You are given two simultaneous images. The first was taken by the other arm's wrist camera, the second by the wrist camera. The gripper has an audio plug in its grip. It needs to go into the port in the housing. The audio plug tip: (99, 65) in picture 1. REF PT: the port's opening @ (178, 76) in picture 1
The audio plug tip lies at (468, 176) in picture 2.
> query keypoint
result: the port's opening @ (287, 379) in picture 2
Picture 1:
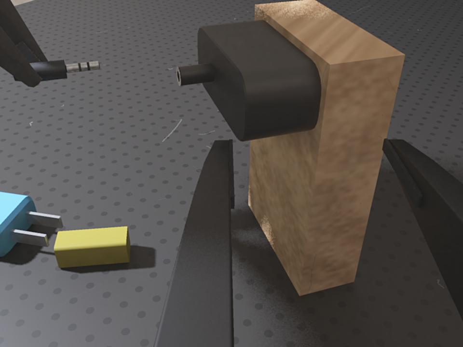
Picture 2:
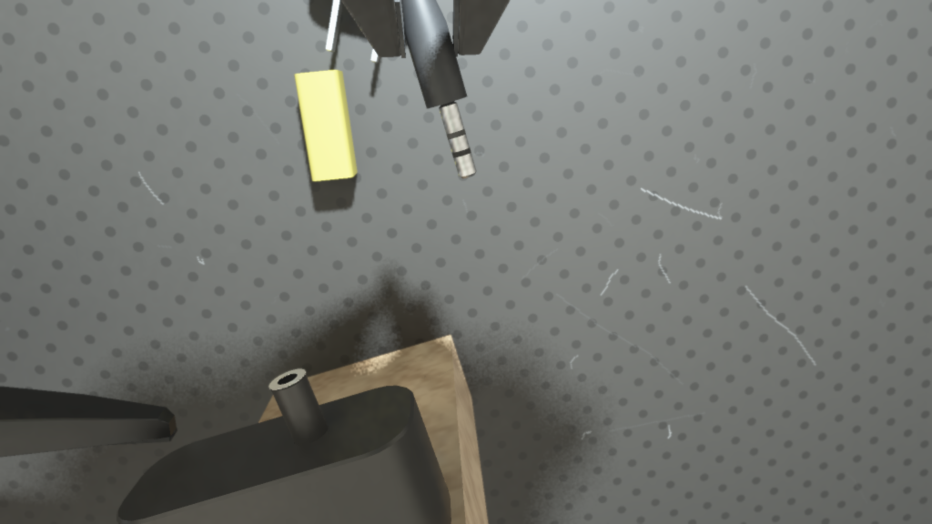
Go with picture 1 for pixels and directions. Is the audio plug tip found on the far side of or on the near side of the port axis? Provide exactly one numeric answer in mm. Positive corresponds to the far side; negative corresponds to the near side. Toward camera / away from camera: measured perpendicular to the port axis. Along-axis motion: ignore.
+43.7
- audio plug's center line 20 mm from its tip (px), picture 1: (50, 70)
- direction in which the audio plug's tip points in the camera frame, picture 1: [0.95, -0.17, 0.25]
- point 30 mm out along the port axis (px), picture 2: (222, 229)
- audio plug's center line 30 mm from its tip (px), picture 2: (420, 11)
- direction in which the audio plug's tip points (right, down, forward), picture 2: [0.28, 0.92, 0.28]
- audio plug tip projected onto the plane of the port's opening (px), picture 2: (503, 295)
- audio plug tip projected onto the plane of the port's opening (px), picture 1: (157, 58)
